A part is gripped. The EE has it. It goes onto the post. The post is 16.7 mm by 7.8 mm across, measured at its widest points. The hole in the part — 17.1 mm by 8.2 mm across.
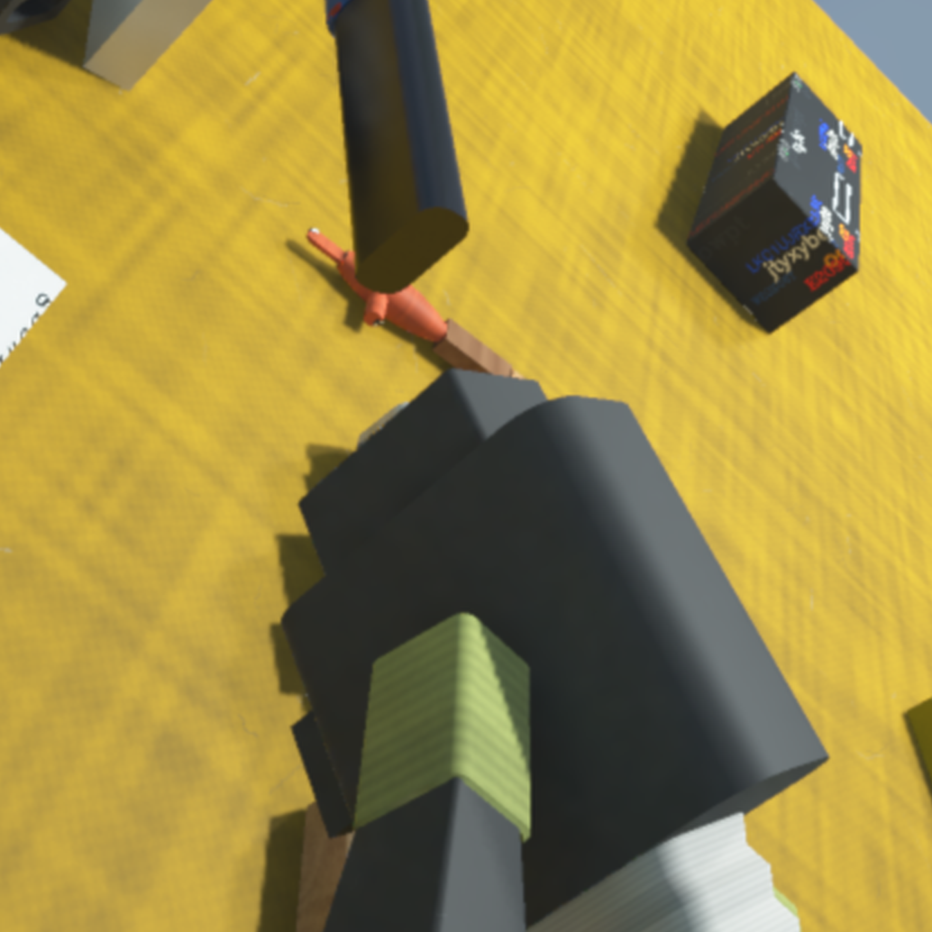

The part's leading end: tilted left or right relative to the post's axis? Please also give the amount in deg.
Left, 16°
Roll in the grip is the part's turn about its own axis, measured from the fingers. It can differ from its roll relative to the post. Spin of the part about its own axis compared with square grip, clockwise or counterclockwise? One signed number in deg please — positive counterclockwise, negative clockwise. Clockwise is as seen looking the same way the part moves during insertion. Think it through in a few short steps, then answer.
Across its leading end, its midline runs from (344, 504) to (496, 372)
Square in the fingers, that would run from (331, 503) to (508, 375)
So it's rolled about 10° counterclockwise
Final answer: 10
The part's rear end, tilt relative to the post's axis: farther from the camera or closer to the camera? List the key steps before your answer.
If it were straight, the part would be seen about 55° from end-on
It's seen about 67° from end-on
Its rear end leans 67 - 55 = 12° farther from the camera, so its leading end points closer to the camera
Final answer: Farther
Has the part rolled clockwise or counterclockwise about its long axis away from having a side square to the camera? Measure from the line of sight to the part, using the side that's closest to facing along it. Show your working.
Across its leading end, its midline runs from (344, 504) to (496, 372)
Square to the camera, that would run from (312, 493) to (521, 389)
So it's rolled about 34° counterclockwise
Final answer: Counterclockwise
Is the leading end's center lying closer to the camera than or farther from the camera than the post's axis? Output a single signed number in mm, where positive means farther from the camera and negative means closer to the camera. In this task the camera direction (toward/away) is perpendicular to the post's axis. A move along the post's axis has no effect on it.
2.3
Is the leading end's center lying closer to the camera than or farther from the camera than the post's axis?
Farther
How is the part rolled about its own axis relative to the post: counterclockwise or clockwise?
Clockwise
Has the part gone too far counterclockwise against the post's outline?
No
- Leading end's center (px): (418, 440)
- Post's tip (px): (411, 251)
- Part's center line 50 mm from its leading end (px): (635, 912)
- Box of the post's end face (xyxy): [355, 207, 469, 293]
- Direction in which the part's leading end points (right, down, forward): [-0.42, -0.73, 0.54]
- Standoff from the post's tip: 26.5 mm
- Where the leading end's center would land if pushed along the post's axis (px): (397, 266)
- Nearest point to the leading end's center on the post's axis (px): (435, 425)
